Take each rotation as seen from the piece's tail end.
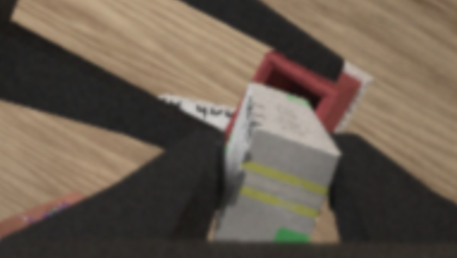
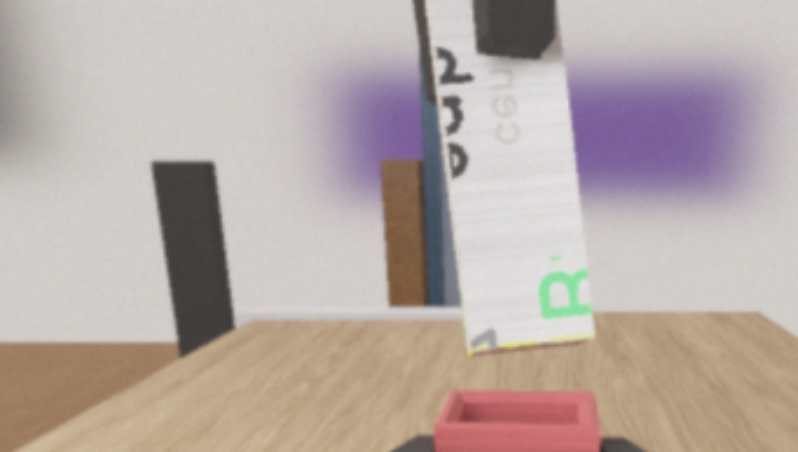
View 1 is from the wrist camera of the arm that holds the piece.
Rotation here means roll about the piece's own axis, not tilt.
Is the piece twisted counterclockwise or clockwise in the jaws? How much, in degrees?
19° clockwise

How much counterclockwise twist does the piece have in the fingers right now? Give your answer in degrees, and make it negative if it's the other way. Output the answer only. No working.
-19
